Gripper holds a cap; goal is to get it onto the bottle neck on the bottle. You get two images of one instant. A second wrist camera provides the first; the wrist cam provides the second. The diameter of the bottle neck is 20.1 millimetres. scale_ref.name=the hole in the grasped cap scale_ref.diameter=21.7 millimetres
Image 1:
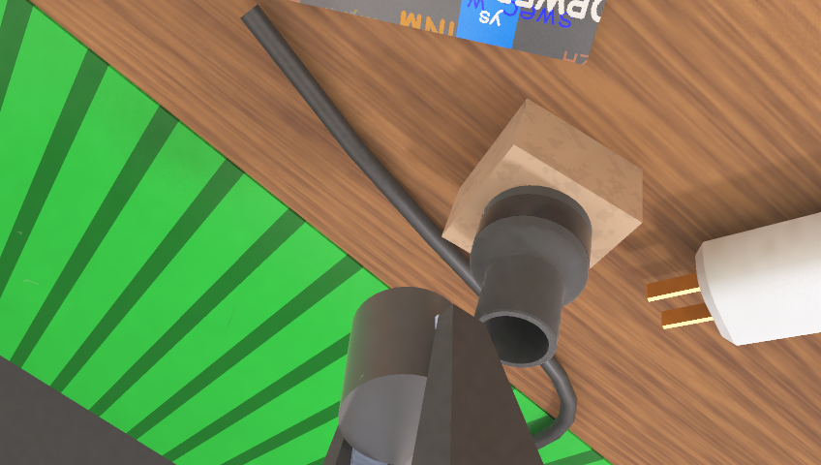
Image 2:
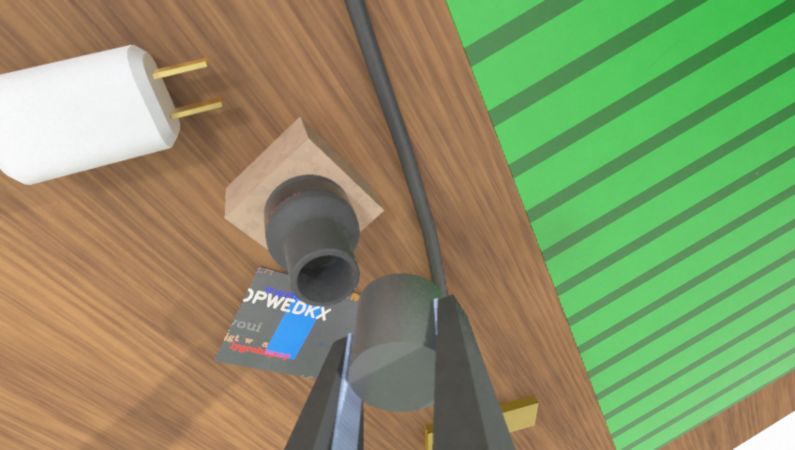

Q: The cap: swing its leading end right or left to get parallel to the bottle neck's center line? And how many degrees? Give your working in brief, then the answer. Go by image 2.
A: Leading end at (401, 307)
20 mm back along its center line: (400, 358)
If it were straight, that would be at (423, 354)
The difference has a component of 22.6 px left
At about 3.8 px/mm, that's 22.6 / 3.8 = 5.9 mm
Its rear end leans asin(5.9 / 20) = 17° that way, so its leading end points right
Final answer: left, 17°
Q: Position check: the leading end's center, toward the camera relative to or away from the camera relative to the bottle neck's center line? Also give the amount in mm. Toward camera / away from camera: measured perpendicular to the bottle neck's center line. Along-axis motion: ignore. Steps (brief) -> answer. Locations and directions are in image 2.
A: Image 2: leading end at (401, 307), bottle neck at (325, 279)
Image 1: leading end at (408, 330), bottle neck at (512, 340)
Let g be the gap along the axis, d the offset away from image 2's camera, and s the offset to the right in image 2
s ≈ 17.8 mm
In image 2 it looks 14.0 mm out along the axis: 0.59 g + 0.8 d - 0.09 s = 14.0
In image 1 it looks 3.3 mm out along the axis: 0.77 g - 0.49 d + 0.4 s = 3.3
Solving: g = 5.1 mm, d = 15.8 mm
Final answer: away, 15.8 mm
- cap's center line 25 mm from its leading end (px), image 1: (405, 415)
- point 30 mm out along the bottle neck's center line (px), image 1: (488, 457)
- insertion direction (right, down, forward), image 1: [0.28, -0.63, 0.72]
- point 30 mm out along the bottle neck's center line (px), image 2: (345, 353)
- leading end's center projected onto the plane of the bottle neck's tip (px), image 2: (396, 296)
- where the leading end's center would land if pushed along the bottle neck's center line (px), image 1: (413, 314)
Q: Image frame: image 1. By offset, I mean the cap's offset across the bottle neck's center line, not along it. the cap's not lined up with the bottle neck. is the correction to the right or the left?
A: to the right
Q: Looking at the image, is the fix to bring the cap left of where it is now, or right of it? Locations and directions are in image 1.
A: The fix is to bring it right.
